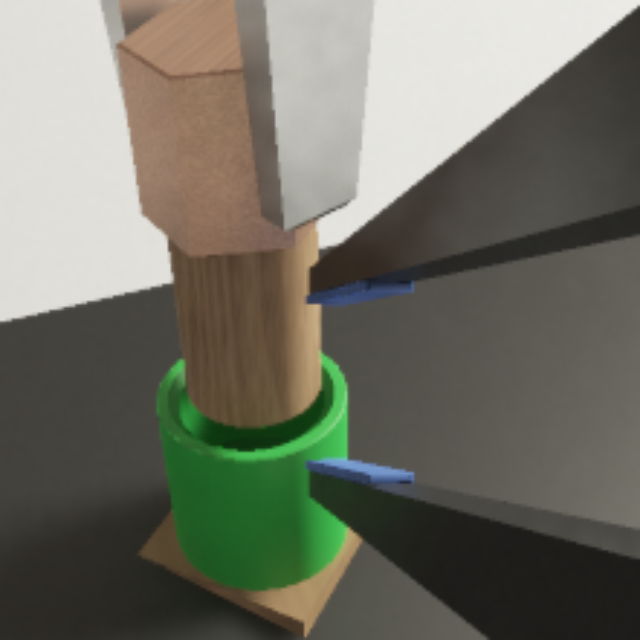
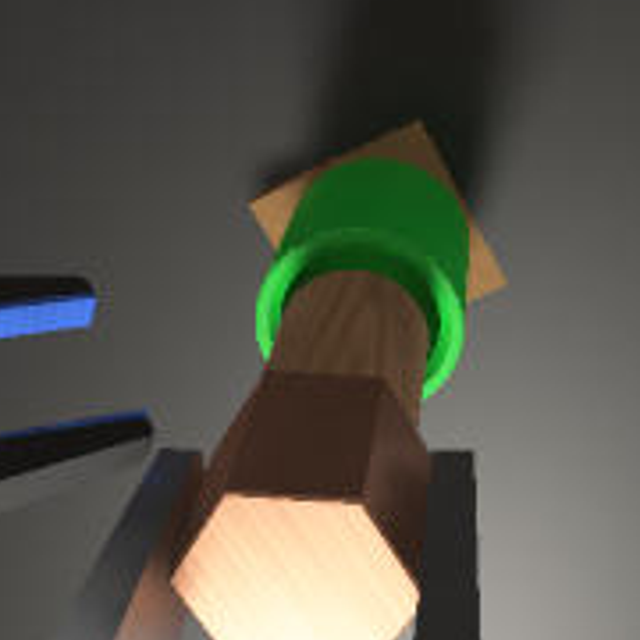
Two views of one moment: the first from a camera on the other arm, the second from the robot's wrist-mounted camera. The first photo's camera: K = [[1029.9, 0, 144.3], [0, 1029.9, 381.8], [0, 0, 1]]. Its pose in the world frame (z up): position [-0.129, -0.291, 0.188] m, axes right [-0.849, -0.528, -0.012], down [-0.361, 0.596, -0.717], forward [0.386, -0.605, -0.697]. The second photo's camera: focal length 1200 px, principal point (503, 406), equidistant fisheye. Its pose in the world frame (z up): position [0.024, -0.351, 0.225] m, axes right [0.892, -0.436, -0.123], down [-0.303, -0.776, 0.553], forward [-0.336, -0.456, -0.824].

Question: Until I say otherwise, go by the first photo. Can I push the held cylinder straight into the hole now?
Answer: Yes. It's lined up and straight, so guide it straight in.
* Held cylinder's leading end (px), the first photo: (253, 388)
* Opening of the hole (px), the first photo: (250, 392)
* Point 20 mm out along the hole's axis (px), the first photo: (243, 313)
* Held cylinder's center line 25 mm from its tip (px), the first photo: (245, 286)
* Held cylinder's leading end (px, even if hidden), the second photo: (355, 333)
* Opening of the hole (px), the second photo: (358, 327)
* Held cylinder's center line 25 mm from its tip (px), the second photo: (338, 402)
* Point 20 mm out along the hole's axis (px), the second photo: (346, 380)
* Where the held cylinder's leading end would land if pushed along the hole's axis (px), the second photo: (356, 330)
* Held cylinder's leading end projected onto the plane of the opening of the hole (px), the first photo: (254, 392)
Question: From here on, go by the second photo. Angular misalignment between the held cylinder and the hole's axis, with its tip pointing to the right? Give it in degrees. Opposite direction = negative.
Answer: 0.0
